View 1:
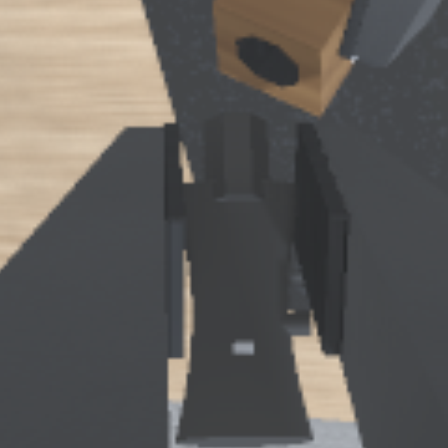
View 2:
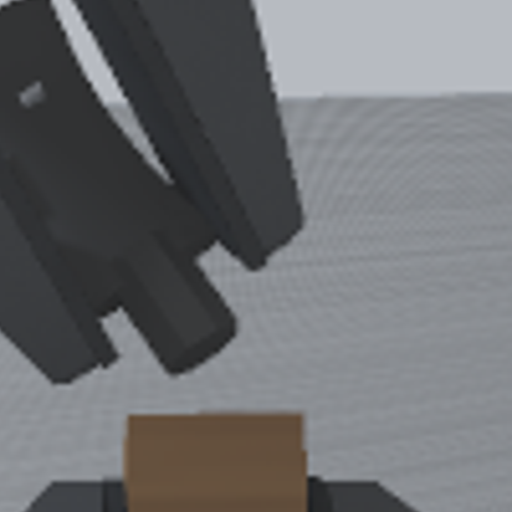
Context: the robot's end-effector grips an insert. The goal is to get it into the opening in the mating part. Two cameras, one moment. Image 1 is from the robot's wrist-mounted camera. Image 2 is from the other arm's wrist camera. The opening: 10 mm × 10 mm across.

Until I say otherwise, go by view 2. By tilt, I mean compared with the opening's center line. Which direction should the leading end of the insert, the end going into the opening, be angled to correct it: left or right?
left

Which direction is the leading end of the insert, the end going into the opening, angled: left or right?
right

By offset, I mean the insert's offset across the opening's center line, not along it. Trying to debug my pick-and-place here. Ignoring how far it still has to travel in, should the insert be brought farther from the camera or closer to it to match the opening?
Closer

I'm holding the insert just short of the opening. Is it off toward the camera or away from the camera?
It's off away from the camera.

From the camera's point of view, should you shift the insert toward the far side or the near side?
The near side
